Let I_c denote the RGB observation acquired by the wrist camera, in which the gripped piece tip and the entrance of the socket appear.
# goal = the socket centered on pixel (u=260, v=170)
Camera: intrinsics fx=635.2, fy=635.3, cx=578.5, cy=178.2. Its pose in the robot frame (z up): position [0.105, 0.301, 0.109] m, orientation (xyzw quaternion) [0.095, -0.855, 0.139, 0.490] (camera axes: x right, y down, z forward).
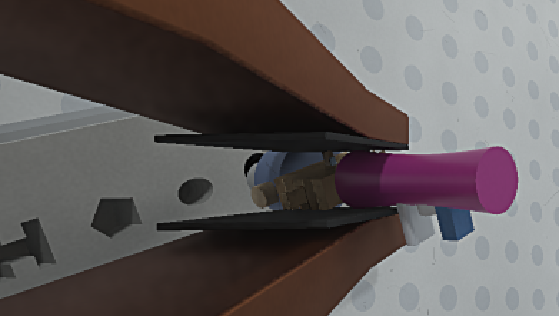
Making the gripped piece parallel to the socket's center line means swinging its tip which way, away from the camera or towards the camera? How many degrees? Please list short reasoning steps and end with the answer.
If it were straight, the gripped piece would be seen about 36° from end-on
It's seen about 33° from end-on
Its back end leans 36 - 33 = 3° towards the camera, so its tip points away from the camera
Final answer: Towards, 3 degrees
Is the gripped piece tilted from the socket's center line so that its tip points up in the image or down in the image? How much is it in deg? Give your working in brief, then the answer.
Tip at (262, 178)
50 mm back along its center line: (438, 180)
If it were straight, that would be at (447, 164)
The difference has a component of 14.8 px down in the image
At about 5.7 px/mm, that's 14.8 / 5.7 = 2.6 mm
Its back end leans asin(2.6 / 50) = 3° that way, so its tip points up in the image
Final answer: Up, 3 degrees
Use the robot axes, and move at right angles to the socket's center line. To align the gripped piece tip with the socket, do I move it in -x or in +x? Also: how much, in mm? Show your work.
Move down in the image ≈ -1.9 mm, along [-0.38, 0.92, -0.09]
Move away from the camera ≈ 5.8 mm, along [-0.92, -0.38, -0.02]
x: -1.9 × -0.38 + 5.8 × -0.92 = -4.6 mm
Final answer: -x, 4.6 mm
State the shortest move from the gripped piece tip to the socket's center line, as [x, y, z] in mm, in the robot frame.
[-4.6, -4.0, 0.1]
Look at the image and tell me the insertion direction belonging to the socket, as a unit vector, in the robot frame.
[0.06, -0.08, -1.00]
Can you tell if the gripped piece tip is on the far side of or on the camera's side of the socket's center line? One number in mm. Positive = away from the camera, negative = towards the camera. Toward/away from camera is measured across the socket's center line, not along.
-5.8
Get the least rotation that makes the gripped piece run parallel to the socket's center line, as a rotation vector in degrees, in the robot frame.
[4, -2, 0]
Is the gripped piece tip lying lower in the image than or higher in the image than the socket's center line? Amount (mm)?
Lower, 1.9 mm
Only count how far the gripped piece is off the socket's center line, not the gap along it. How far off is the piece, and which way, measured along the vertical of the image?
1.9 mm toward the bottom
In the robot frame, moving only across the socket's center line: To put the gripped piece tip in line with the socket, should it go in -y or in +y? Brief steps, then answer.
Move down in the image ≈ -1.9 mm, along [-0.38, 0.92, -0.09]
Move away from the camera ≈ 5.8 mm, along [-0.92, -0.38, -0.02]
y: -1.9 × 0.92 + 5.8 × -0.38 = -4.0 mm
Final answer: -y
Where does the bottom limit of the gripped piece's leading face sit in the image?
(263, 195)
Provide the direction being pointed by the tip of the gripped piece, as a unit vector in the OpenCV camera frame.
[-0.86, 0.00, 0.50]
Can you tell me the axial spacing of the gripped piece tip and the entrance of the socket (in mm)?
8.3 mm
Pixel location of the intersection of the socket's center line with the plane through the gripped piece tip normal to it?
(284, 167)
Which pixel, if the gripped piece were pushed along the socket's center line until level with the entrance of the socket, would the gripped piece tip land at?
(237, 180)
